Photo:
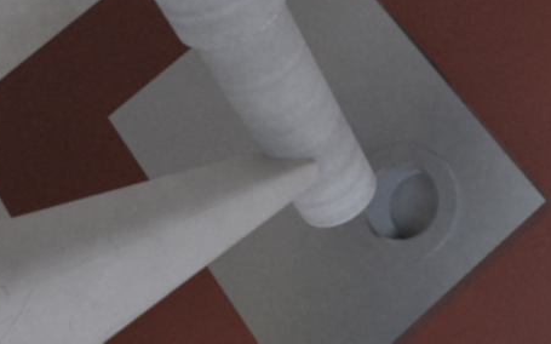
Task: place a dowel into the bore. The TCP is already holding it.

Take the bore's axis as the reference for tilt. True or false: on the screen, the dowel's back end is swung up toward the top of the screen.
True
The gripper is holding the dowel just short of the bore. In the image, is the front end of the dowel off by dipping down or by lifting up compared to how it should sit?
down
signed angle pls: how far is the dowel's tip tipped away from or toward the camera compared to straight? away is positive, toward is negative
-14°
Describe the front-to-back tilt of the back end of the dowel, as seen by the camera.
Leaning away from the camera
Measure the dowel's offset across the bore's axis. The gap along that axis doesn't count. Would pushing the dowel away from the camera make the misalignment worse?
Yes
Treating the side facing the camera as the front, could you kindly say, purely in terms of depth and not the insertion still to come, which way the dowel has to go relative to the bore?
Toward the front
